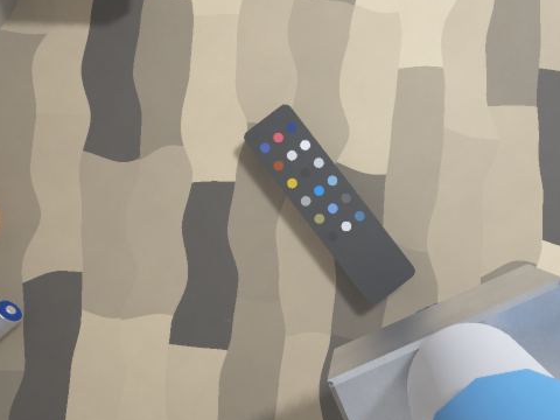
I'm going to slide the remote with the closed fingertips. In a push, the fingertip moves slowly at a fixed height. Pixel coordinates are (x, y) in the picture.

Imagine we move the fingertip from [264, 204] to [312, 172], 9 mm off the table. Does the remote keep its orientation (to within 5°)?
No.
